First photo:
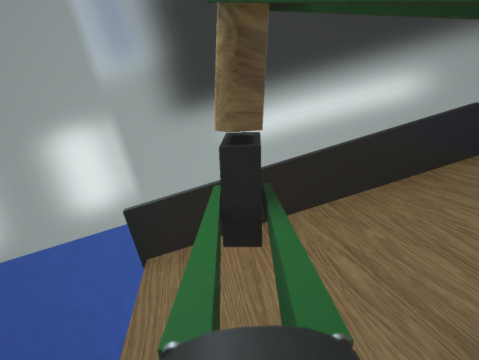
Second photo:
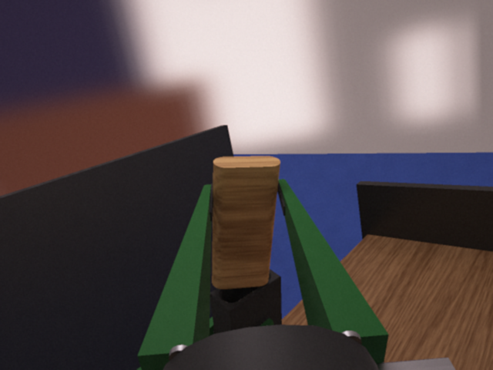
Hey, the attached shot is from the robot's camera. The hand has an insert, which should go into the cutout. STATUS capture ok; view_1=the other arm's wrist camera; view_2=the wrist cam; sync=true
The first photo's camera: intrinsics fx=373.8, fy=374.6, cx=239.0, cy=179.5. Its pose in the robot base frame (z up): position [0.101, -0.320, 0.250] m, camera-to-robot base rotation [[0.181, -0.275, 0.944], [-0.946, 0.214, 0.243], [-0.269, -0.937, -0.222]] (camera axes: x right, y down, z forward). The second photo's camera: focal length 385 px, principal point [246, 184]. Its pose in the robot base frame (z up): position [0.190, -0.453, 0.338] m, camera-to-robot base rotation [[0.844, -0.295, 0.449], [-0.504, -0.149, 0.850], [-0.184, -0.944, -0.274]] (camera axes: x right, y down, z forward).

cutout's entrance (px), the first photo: [241, 138]
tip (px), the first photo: [239, 130]
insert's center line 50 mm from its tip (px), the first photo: [244, 10]
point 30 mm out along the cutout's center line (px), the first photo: [239, 69]
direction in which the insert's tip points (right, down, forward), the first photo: [-0.04, 0.98, 0.20]
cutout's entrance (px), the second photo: [245, 284]
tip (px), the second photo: [240, 280]
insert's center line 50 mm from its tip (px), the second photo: [245, 199]
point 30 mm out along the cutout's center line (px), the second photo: [242, 239]
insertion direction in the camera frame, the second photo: [0.06, 0.88, 0.48]
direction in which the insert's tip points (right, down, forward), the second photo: [-0.05, 0.88, 0.47]
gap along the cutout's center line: 4.2 mm
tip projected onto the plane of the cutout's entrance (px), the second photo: [240, 286]
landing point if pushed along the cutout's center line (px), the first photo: [239, 139]

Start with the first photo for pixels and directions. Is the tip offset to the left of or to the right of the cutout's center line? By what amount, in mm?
left, 0.9 mm

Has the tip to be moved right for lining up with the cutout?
yes

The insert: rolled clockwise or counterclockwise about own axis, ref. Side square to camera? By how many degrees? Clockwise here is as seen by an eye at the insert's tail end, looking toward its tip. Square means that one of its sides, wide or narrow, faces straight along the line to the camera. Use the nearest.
clockwise, 33°

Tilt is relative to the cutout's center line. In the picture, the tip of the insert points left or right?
left

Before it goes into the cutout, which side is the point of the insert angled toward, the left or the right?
It's angled toward the left.

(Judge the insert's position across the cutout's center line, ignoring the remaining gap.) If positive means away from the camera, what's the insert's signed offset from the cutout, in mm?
-2.7 mm

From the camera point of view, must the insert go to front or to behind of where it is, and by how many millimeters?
To behind, 2.7 mm

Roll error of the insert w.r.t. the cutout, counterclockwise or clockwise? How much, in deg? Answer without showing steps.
clockwise, 31°

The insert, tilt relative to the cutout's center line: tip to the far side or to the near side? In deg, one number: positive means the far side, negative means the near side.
-5

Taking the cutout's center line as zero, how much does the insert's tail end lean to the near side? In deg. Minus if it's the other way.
-5

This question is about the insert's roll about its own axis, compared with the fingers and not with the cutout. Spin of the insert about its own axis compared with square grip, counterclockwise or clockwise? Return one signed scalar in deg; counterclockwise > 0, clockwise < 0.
+7

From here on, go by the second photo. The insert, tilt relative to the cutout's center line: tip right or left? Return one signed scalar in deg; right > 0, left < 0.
-6

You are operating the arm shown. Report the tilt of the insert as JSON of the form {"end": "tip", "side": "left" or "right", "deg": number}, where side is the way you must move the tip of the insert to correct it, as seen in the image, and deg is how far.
{"end": "tip", "side": "right", "deg": 6}
